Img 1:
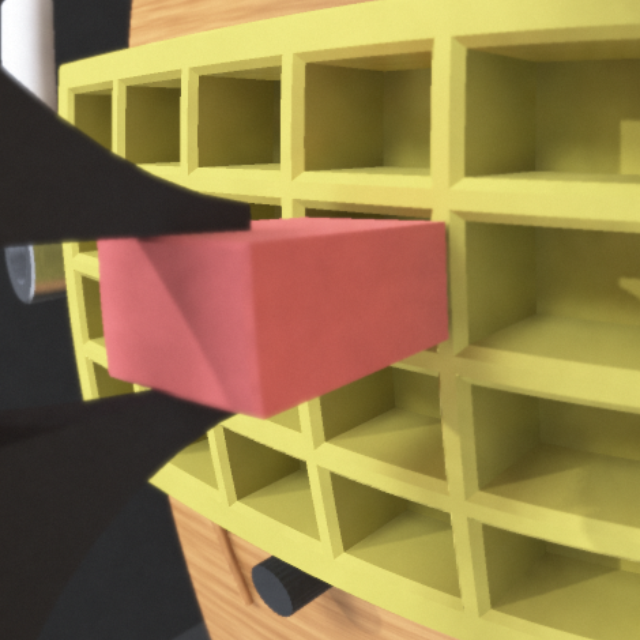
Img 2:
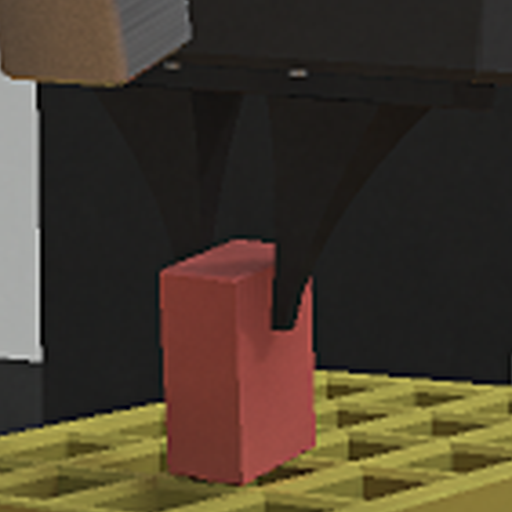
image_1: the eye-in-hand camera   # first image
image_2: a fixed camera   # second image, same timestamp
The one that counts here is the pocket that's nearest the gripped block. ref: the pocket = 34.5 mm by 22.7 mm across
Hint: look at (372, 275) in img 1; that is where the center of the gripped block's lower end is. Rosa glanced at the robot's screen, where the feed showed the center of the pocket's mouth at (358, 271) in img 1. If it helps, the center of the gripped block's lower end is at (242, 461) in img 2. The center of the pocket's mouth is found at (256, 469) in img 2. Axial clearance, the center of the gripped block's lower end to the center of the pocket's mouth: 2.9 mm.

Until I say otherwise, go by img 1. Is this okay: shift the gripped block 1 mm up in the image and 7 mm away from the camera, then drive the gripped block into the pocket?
Not yet. Swing the gripped block's tail end 9° away from the camera, pivoting on its leading end. Then make that move, and guide it straight in.
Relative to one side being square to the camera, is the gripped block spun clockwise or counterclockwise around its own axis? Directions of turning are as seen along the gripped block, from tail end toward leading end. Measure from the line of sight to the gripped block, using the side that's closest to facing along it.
clockwise
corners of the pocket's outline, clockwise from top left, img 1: (298, 208), (424, 219), (429, 341), (304, 315)
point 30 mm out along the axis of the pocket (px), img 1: (237, 300)
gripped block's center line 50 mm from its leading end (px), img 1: (166, 318)
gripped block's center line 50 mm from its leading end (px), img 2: (235, 259)
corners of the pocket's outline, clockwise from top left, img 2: (176, 475), (258, 455), (335, 463), (255, 484)
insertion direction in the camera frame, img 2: [0.02, 0.99, 0.12]
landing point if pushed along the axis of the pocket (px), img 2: (242, 473)
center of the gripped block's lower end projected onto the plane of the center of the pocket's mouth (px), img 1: (382, 272)
